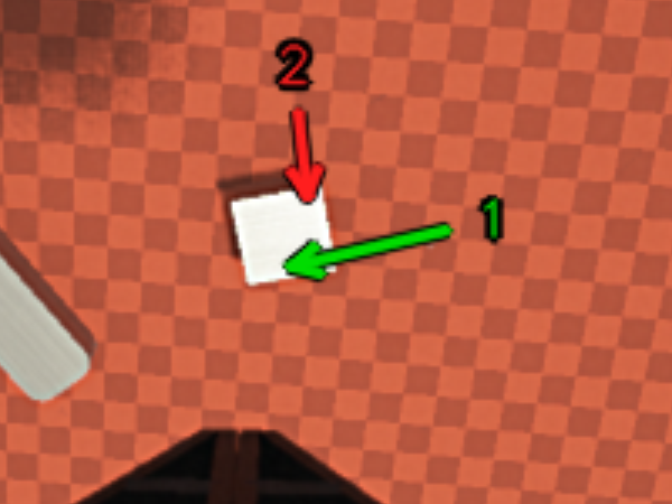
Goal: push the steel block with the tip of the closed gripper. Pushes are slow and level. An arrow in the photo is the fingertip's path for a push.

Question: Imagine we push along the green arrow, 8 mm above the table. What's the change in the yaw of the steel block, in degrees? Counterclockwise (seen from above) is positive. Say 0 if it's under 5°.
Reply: -34
